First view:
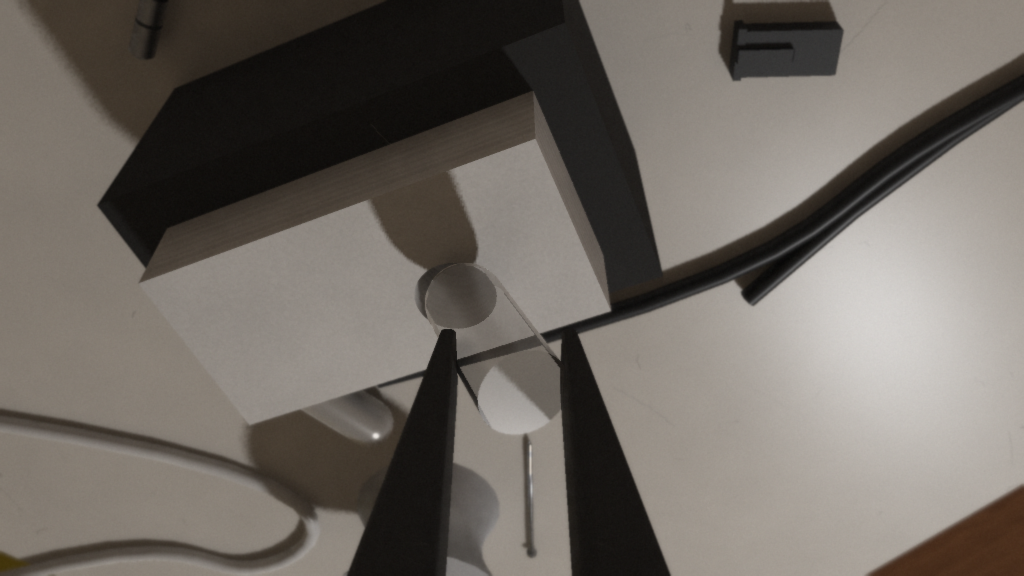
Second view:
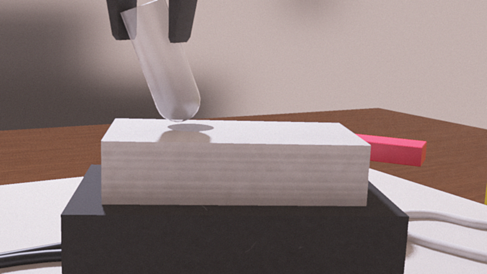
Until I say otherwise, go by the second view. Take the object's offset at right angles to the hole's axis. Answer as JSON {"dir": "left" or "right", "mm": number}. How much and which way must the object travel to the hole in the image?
{"dir": "right", "mm": 1.9}
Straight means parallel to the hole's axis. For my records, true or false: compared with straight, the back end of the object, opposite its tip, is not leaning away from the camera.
True
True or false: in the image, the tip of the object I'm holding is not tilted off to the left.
True
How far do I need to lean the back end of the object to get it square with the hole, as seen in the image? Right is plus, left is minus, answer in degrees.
21°
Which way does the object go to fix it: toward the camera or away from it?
Away from the camera, 4.3 mm.
